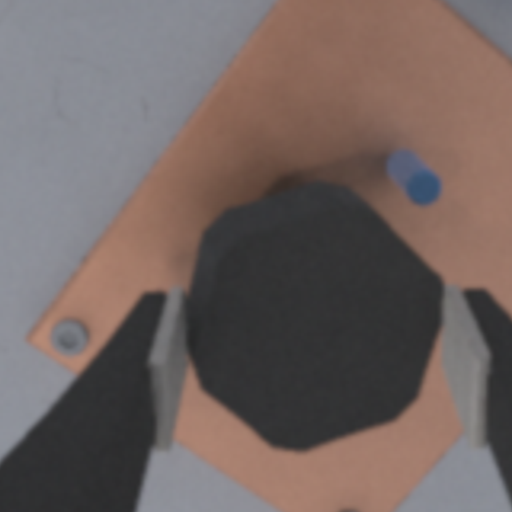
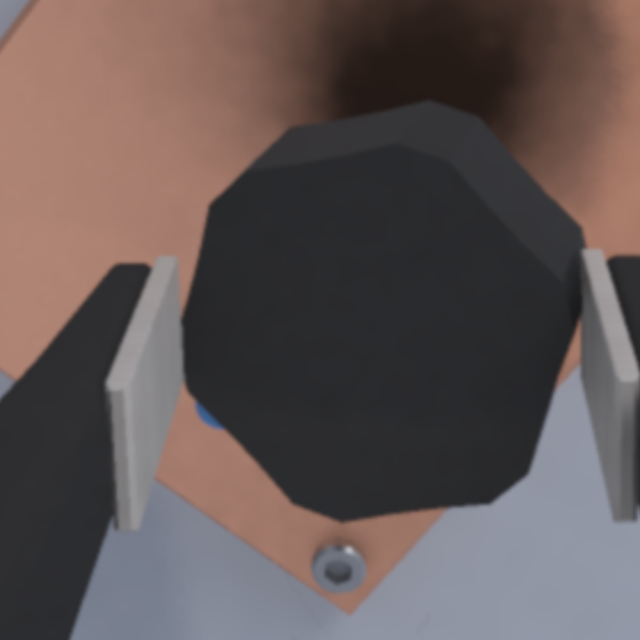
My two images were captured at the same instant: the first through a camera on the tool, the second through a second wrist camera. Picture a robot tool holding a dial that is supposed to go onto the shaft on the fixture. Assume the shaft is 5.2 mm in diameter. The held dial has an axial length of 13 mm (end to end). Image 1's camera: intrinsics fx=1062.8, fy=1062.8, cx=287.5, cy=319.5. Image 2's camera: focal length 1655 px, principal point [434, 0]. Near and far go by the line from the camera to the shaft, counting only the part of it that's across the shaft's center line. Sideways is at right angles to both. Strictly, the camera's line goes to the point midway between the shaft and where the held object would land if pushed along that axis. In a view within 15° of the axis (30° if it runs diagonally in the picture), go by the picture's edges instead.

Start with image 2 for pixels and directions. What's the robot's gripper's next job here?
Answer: Tilt the dial's rear end 10° to the right, pivoting on its leading end. Move the dial 14 mm to the left and 19 mm away from the viewer. Then slide it straight on.
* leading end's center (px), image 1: [299, 299]
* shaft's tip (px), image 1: [424, 188]
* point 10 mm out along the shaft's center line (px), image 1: [438, 203]
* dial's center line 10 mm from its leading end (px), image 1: [316, 324]
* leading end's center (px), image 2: [404, 280]
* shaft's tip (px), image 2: [220, 408]
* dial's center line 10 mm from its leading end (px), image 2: [377, 323]
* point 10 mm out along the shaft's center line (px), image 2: [202, 464]
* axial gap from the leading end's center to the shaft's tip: 3 mm
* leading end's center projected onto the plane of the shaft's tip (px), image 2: [406, 267]
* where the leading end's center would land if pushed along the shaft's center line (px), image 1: [297, 293]
